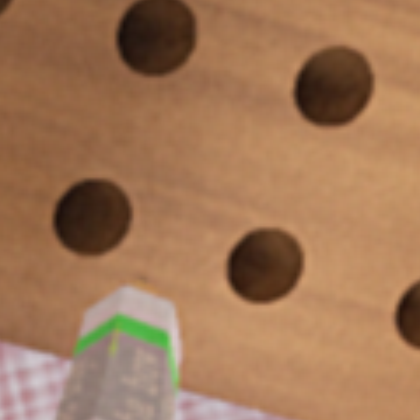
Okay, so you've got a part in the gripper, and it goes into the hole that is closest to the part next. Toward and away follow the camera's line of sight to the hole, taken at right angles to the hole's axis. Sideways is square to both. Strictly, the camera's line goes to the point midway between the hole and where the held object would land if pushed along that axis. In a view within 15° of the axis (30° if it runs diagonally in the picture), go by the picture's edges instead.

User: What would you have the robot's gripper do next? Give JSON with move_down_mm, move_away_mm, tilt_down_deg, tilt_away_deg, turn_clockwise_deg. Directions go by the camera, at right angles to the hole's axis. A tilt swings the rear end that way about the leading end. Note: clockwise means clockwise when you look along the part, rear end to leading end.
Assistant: {"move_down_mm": -4.5, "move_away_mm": -2.8, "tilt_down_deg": -19, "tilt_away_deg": 21, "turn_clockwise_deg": 0}
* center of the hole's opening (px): [92, 217]
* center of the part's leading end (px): [142, 281]
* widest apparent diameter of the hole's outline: 83 px
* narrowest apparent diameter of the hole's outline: 77 px
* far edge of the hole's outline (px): [127, 235]
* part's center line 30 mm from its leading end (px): [122, 386]
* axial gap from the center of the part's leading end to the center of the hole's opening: 15 mm
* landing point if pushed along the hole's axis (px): [93, 256]
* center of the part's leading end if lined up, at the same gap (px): [141, 239]
